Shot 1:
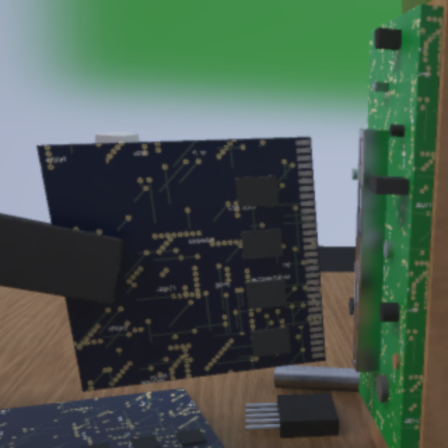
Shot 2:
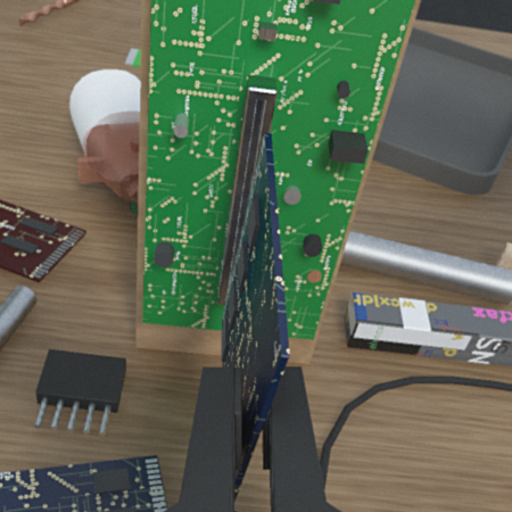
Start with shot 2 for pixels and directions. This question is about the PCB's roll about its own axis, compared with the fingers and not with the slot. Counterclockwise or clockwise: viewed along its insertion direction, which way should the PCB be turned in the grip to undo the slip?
It should be turned counterclockwise in the grip.

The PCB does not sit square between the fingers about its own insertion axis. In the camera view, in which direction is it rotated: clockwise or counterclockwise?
Clockwise

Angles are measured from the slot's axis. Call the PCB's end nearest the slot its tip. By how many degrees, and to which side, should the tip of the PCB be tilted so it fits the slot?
2° to the right

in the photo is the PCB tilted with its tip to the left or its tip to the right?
left

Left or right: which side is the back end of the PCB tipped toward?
Right

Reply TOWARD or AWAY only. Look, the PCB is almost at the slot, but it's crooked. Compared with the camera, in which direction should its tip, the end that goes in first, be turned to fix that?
AWAY

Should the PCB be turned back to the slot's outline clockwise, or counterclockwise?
counterclockwise

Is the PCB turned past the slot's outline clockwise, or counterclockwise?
clockwise
